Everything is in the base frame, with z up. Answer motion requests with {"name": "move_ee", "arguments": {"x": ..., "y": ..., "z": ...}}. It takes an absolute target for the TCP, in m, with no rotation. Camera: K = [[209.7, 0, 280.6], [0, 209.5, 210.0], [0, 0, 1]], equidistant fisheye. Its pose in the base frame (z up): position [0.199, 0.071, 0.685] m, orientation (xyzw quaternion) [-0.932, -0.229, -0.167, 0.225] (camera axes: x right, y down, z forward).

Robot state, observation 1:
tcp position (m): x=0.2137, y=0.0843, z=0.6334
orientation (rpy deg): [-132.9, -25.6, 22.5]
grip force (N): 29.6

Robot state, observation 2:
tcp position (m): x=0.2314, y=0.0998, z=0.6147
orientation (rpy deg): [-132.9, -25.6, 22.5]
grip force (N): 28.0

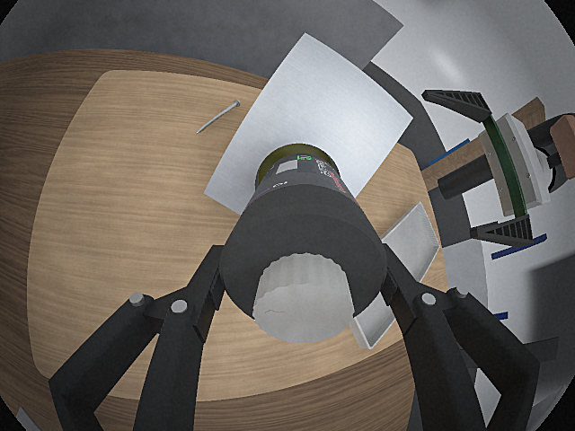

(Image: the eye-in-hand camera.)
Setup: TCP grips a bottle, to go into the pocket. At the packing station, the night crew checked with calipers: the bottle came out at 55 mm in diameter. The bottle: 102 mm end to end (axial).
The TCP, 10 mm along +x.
{"name": "move_ee", "arguments": {"x": 0.2414, "y": 0.0998, "z": 0.6147}}

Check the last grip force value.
28.0 N

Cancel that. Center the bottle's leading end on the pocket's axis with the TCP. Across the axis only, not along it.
{"name": "move_ee", "arguments": {"x": 0.2293, "y": 0.0998, "z": 0.6148}}
